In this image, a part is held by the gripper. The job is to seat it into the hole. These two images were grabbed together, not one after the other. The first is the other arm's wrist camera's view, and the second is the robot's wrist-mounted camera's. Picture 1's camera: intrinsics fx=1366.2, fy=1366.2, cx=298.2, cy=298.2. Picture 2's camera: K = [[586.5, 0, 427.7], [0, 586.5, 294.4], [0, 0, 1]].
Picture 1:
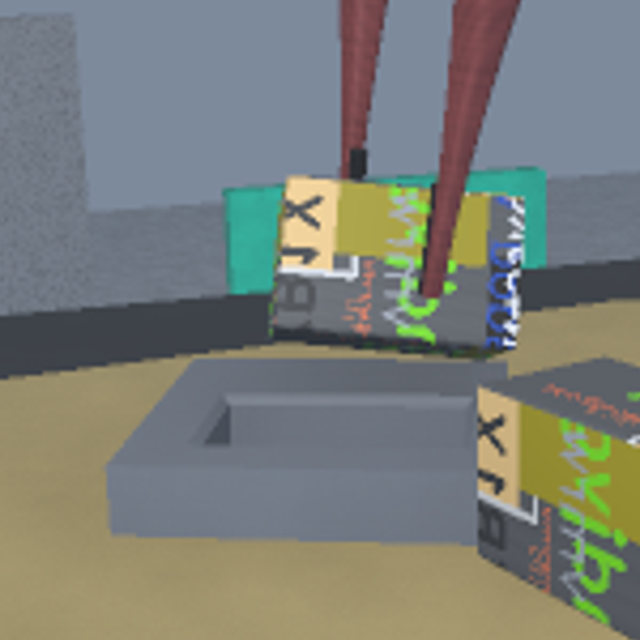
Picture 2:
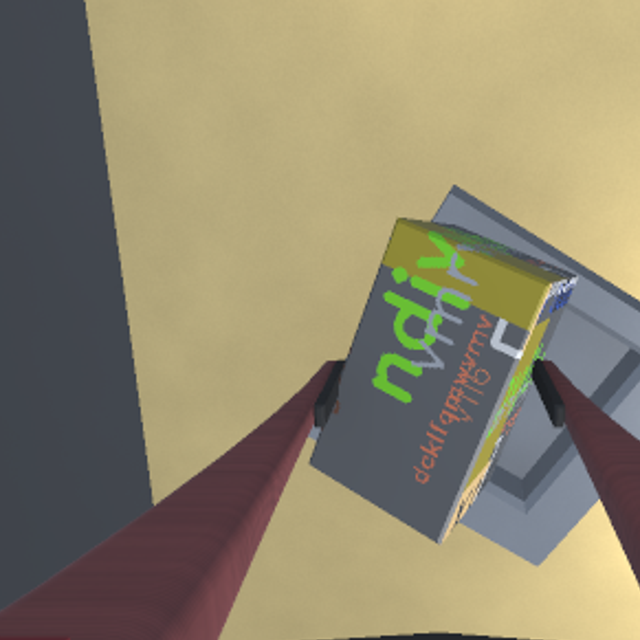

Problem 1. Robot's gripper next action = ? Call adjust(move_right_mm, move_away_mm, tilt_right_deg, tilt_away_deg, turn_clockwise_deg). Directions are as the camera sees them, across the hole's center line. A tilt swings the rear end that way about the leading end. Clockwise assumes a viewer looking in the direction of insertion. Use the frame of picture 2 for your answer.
adjust(14.1, 21.2, 15, 16, 13)

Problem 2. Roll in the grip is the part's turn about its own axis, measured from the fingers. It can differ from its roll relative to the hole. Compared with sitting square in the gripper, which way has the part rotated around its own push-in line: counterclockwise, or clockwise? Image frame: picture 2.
It has rotated clockwise, by 22 degrees.

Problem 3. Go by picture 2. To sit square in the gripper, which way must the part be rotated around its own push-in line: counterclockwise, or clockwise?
It must be rotated counterclockwise, by 22 degrees.

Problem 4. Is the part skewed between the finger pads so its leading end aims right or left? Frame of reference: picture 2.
Right
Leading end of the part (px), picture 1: (386, 345)
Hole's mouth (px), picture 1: (337, 419)
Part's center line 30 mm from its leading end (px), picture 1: (395, 218)
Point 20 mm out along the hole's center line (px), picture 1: (334, 330)
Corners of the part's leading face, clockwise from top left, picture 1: (278, 328), (512, 349), (483, 360), (270, 341)
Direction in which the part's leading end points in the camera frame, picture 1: [-0.08, 0.99, -0.13]
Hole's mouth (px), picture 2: (532, 407)
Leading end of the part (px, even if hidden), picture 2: (473, 353)
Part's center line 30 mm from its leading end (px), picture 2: (427, 377)
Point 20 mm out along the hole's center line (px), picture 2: (538, 451)
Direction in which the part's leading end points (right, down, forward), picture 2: [0.37, -0.07, 0.93]
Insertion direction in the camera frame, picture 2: [0.10, -0.33, 0.94]
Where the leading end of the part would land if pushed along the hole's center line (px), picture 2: (474, 336)
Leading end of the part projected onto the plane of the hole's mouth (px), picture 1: (387, 387)

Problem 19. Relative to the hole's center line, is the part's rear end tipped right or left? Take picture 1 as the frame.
Right

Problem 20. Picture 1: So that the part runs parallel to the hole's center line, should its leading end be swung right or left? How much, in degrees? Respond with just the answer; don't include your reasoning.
Right, 6 deg
